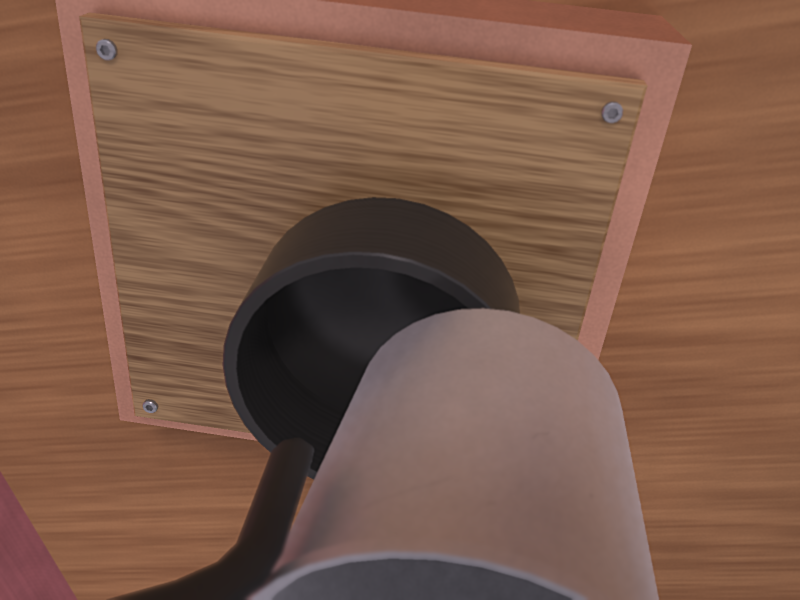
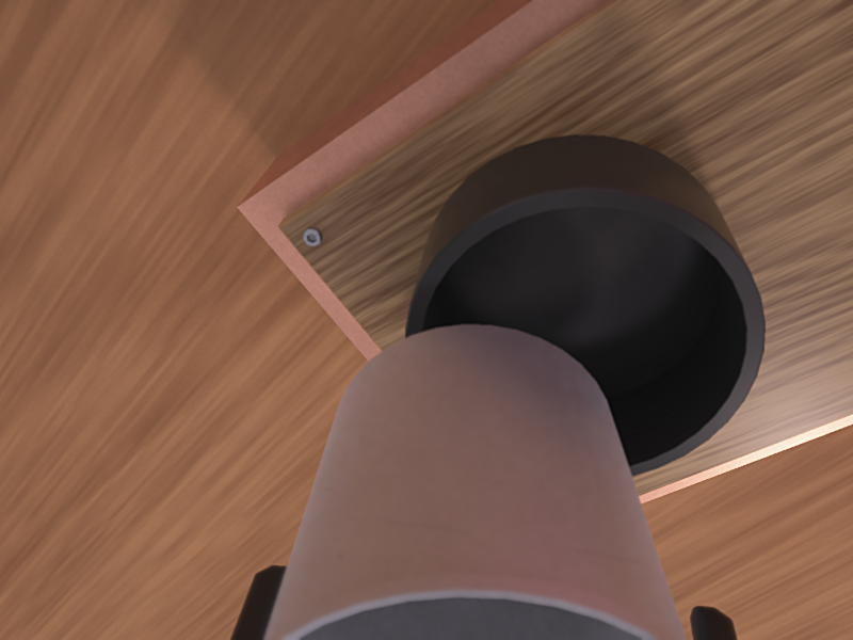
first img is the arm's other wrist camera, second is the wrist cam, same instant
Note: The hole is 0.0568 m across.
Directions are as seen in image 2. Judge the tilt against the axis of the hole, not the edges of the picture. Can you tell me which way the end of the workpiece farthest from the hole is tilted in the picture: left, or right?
Right
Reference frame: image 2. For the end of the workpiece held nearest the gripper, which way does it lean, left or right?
right
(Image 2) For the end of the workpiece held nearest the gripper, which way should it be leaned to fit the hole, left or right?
left
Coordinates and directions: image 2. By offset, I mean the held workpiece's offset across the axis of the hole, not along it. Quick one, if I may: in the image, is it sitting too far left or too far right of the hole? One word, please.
left
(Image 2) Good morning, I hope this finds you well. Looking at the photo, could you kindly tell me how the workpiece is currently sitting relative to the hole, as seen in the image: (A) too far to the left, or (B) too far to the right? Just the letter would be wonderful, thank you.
A
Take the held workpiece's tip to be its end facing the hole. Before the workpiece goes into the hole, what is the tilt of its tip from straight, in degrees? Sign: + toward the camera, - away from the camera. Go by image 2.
-2°
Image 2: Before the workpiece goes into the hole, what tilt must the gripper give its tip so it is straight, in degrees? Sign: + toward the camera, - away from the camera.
+2°
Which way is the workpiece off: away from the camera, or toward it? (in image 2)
away
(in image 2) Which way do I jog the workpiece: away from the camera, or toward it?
toward
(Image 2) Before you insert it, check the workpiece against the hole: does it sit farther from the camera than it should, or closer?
Farther
